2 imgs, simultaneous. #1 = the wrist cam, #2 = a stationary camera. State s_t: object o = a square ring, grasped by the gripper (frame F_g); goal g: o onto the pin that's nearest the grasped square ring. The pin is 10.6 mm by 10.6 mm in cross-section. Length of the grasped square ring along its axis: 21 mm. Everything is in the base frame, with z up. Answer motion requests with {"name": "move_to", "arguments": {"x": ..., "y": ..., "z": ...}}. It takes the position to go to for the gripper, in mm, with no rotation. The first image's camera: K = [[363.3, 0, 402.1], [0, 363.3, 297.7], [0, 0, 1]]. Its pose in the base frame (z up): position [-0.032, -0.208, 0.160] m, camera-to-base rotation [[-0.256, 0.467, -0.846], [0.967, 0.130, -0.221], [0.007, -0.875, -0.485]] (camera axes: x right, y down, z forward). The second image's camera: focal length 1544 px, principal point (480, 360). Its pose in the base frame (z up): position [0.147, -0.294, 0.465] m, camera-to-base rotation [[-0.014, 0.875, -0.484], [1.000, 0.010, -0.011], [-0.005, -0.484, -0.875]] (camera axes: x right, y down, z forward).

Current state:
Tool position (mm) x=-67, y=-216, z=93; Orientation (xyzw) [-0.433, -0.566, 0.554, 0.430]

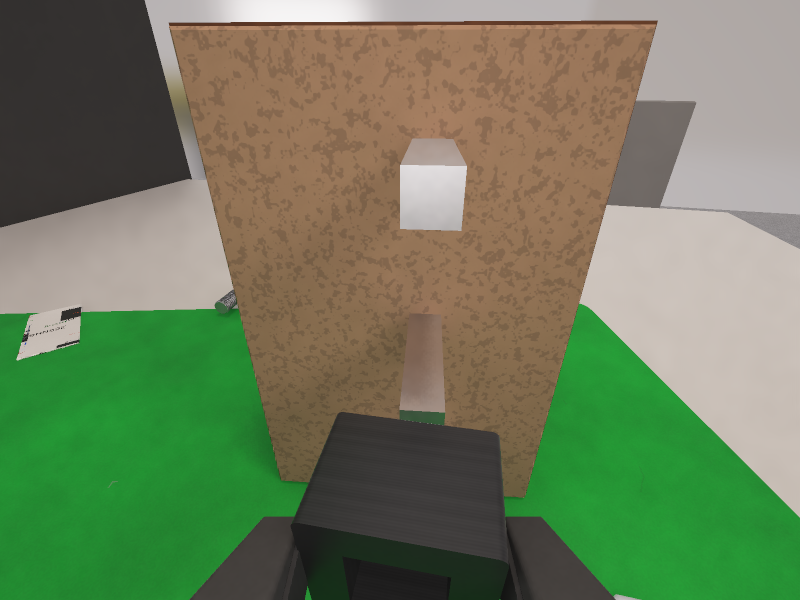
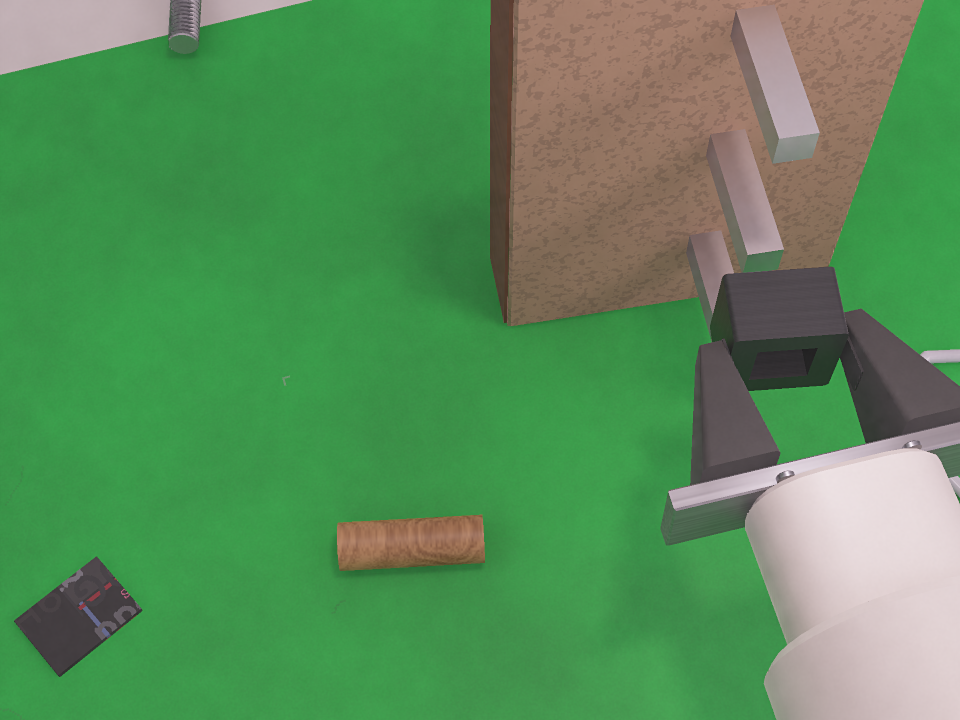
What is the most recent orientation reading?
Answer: [-0.433, -0.566, 0.554, 0.430]
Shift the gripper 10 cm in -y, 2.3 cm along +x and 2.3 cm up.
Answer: {"name": "move_to", "arguments": {"x": -44, "y": -316, "z": 116}}
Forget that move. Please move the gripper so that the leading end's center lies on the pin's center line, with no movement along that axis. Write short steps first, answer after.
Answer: Now at x=-67, y=-216, z=93
Move by x=0, y=1, z=0
x: -67 + 0 = -67
y: -216 + 1 = -215
z: 93 + 0 = 93
So: {"name": "move_to", "arguments": {"x": -67, "y": -215, "z": 93}}
